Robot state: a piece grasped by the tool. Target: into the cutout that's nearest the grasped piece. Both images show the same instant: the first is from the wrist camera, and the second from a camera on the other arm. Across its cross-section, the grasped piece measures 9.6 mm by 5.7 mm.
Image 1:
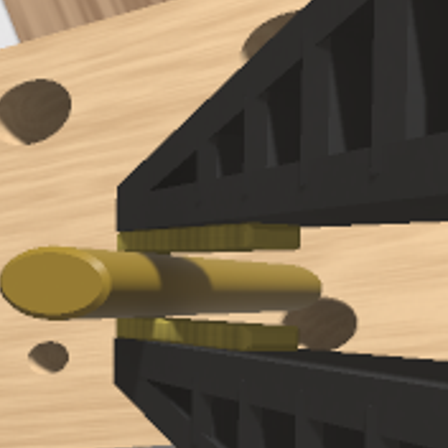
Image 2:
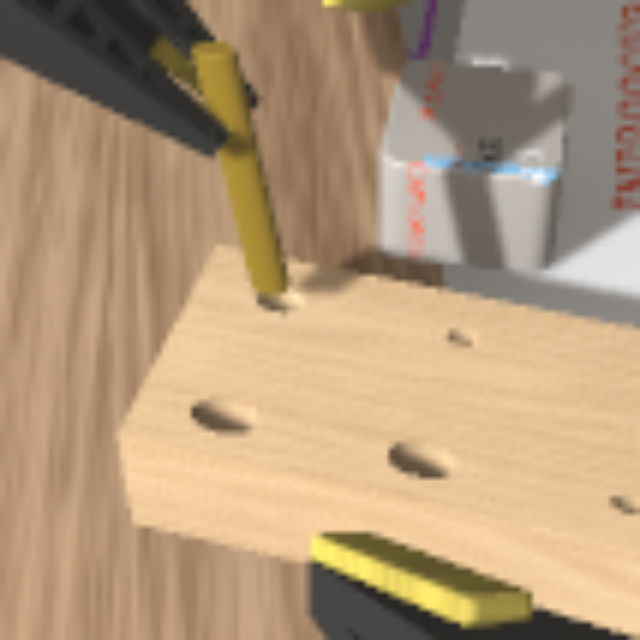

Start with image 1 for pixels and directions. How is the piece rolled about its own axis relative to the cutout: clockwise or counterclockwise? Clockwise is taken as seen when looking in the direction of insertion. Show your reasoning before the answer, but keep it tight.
Across its tip, its midline runs from (284, 307) to (285, 268)
Matched to the cutout, that would run from (287, 307) to (282, 268)
So it's rolled about 8° clockwise
Answer: clockwise
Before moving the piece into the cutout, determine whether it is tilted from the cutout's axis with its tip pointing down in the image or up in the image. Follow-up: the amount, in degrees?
up, 2 degrees
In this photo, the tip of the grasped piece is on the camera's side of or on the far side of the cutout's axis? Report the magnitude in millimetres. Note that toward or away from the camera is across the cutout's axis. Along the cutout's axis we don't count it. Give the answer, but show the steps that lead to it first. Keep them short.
Image 1: tip at (284, 287), cutout at (316, 326)
Image 2: tip at (271, 288), cutout at (279, 300)
Let g be the gap along the axis, d the offset away from image 1's camera, and s the offset downward in image 1
s ≈ -4.5 mm
In image 1 it looks 4.0 mm out along the axis: 0.43 g + 0.9 d + 0.03 s = 4.0
In image 2 it looks 2.8 mm out along the axis: 0.71 g - 0.35 d + 0.61 s = 2.8
Solving: g = 8.2 mm, d = 0.7 mm
Answer: far side, 0.7 mm
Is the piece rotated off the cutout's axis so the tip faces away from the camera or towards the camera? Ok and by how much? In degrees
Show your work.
If it were straight, the piece would be seen about 27° from end-on
It's seen about 17° from end-on
Its rear end leans 27 - 17 = 10° towards the camera, so its tip points away from the camera
Answer: away, 10 degrees
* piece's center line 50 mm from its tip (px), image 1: (110, 284)
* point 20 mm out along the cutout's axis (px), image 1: (238, 323)
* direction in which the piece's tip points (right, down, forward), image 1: [0.37, 0.01, 0.93]
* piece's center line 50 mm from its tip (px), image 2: (225, 94)
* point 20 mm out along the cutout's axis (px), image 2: (276, 234)
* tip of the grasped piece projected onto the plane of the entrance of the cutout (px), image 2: (272, 314)
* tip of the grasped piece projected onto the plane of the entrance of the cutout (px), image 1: (314, 290)
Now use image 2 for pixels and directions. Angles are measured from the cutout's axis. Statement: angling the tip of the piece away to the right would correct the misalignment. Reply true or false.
false
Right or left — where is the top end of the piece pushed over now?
It is pushed over to the left.
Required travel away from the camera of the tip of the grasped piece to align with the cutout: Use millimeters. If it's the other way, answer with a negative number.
+4.2
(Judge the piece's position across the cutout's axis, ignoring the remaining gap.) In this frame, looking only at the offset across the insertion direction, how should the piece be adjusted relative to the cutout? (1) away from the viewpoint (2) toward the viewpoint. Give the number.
1
